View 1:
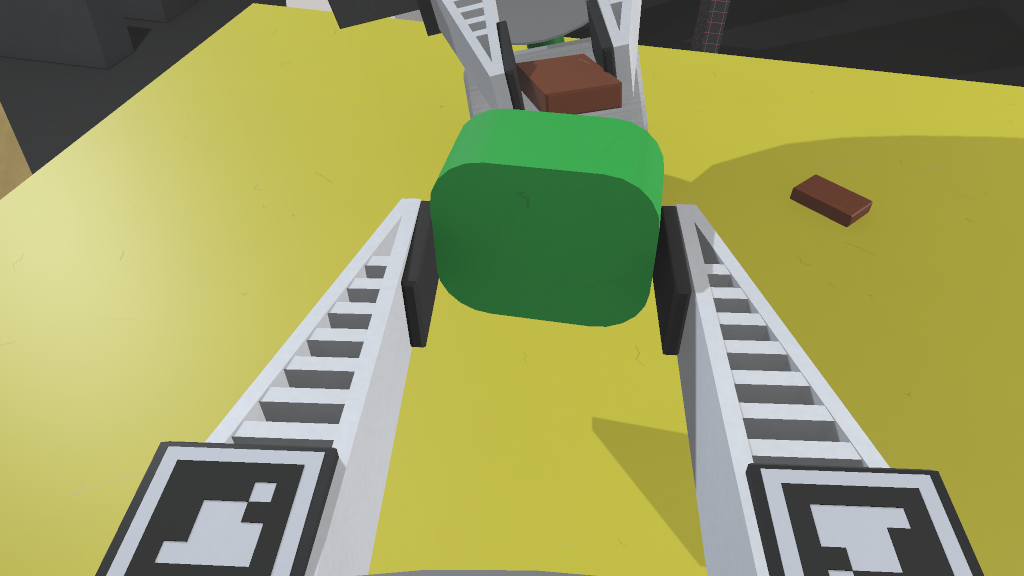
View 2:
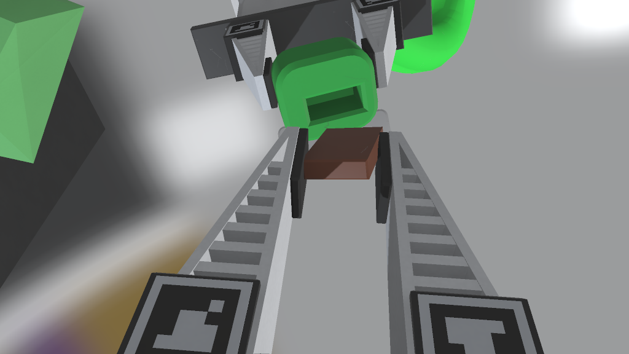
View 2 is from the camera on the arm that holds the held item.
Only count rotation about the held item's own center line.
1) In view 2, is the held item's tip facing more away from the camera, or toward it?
Away

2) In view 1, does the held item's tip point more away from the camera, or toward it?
Toward

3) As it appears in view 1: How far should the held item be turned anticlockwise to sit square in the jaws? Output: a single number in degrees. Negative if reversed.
9

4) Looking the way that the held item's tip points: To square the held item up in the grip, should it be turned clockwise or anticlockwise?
Clockwise

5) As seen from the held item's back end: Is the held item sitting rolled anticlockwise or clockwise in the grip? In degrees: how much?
9 deg anticlockwise
